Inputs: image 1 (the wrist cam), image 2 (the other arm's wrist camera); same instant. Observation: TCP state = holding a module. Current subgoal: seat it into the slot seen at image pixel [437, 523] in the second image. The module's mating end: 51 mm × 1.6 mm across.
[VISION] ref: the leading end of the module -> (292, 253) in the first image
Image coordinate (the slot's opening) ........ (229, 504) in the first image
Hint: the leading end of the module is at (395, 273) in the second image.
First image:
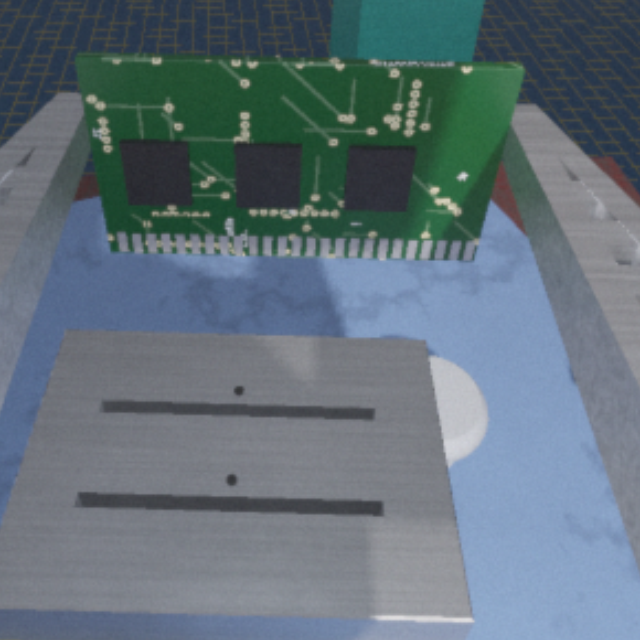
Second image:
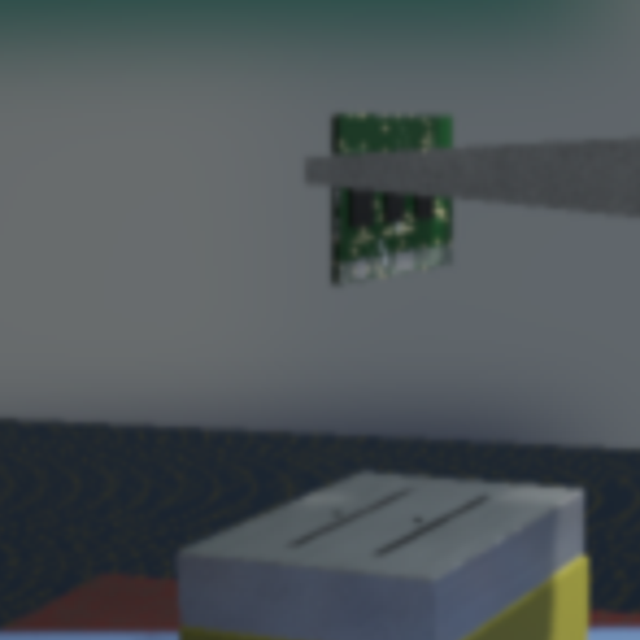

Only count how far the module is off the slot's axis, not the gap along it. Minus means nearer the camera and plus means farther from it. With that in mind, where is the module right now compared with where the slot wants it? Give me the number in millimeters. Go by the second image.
+14 mm
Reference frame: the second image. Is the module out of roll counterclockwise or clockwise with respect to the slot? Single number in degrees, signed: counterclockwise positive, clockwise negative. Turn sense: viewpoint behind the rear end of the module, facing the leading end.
0.4
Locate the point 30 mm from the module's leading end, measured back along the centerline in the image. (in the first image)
(299, 68)
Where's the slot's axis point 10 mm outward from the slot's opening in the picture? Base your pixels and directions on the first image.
(228, 473)
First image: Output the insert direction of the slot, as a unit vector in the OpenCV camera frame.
[-0.02, 0.79, 0.62]
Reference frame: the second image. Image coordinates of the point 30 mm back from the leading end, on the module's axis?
(396, 120)
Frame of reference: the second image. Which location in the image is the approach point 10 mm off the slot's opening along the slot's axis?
(436, 472)
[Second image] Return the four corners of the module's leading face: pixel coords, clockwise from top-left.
(332, 284), (443, 263), (450, 263), (340, 285)
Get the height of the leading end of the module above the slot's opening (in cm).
4.7 cm
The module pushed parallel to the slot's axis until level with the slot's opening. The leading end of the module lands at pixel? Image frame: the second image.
(398, 508)
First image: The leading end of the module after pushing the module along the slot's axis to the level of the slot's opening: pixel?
(285, 436)
